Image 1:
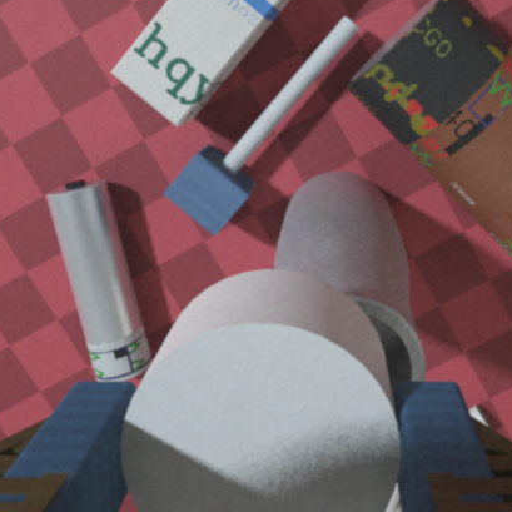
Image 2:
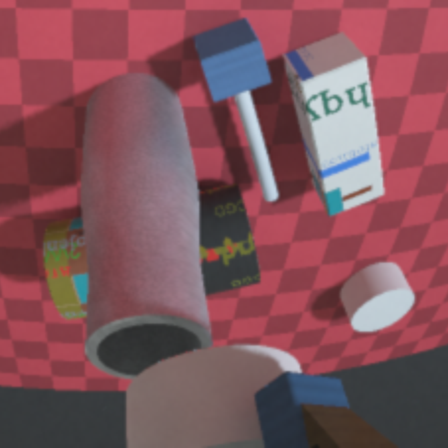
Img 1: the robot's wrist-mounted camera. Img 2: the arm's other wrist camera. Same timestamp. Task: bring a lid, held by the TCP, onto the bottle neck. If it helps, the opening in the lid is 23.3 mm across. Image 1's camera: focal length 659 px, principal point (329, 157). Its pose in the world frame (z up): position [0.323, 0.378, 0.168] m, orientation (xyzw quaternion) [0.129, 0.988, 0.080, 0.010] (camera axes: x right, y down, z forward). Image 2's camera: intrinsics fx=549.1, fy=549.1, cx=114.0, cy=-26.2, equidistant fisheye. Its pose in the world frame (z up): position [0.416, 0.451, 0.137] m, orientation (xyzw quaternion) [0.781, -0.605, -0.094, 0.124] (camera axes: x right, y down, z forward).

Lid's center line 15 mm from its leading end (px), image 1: (261, 449)
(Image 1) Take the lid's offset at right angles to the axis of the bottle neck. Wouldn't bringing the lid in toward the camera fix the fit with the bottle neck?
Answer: No
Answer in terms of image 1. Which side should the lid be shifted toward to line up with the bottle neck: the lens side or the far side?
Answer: the far side
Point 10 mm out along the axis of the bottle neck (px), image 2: (152, 398)
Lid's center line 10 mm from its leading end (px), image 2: (222, 442)
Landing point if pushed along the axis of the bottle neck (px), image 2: (205, 333)
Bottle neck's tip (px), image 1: (346, 373)
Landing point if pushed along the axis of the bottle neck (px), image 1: (281, 335)
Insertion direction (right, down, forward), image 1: [0.00, -0.16, 0.99]
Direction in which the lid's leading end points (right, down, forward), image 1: [0.00, -0.16, 0.99]
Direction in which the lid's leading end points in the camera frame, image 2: [0.00, -0.31, 0.95]
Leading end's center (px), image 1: (274, 376)
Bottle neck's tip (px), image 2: (149, 351)
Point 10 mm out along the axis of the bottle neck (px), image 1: (348, 411)
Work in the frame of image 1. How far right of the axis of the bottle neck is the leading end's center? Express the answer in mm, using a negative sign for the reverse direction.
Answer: -9.5
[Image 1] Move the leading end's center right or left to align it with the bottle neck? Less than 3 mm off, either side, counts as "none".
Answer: Right
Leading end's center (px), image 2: (214, 389)
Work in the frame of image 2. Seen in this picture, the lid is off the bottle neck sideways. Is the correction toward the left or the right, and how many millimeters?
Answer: Toward the left, 10.0 mm
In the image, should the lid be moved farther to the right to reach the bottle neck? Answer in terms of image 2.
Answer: No
